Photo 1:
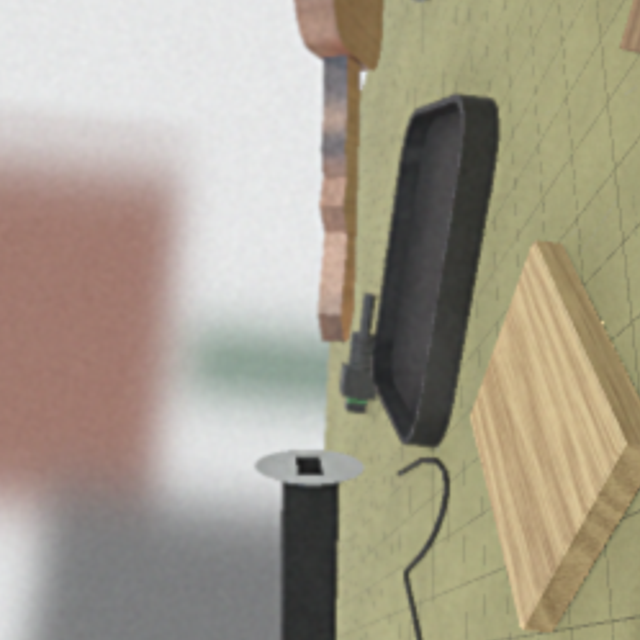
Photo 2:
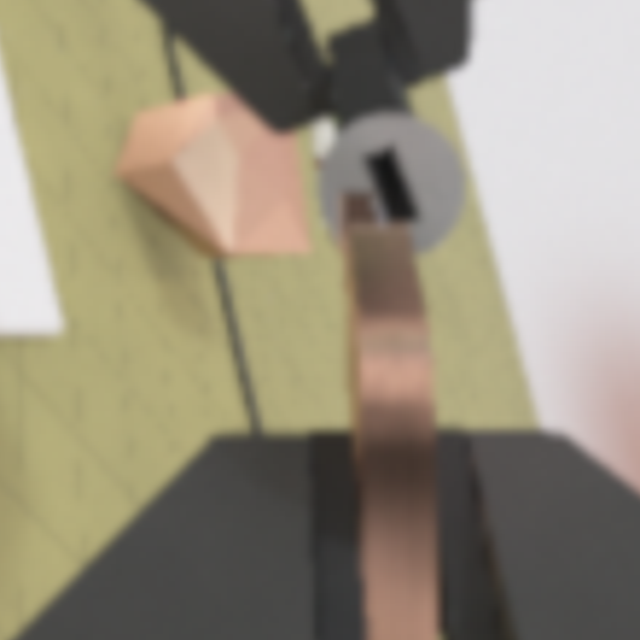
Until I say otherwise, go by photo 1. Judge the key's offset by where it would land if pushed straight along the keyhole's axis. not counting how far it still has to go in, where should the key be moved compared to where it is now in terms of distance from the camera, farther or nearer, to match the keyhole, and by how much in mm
farther, 4 mm
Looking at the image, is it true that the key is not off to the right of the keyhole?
No
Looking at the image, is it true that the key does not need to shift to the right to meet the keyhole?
Yes
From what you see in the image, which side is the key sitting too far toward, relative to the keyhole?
The right
